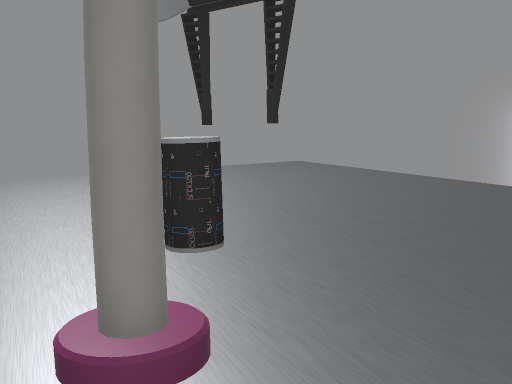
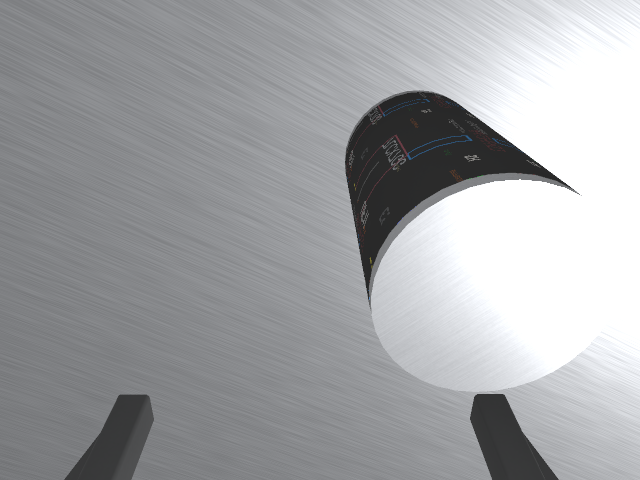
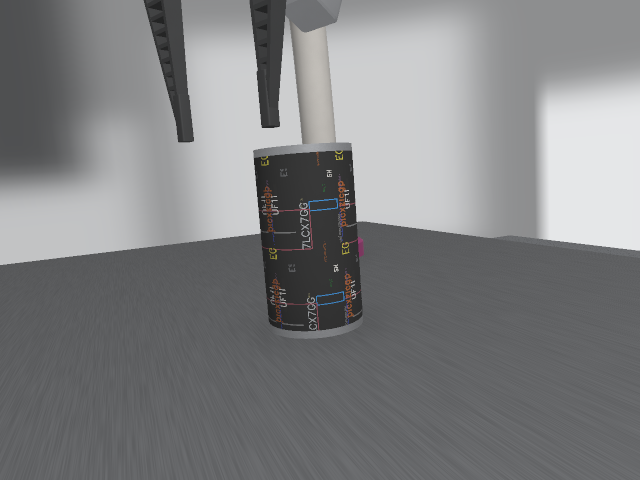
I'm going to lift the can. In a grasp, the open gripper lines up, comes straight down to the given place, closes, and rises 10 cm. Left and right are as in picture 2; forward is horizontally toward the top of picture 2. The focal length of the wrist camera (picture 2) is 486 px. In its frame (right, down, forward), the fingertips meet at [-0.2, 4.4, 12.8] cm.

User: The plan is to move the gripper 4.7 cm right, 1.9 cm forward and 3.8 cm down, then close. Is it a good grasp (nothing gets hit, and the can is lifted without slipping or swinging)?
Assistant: Yes
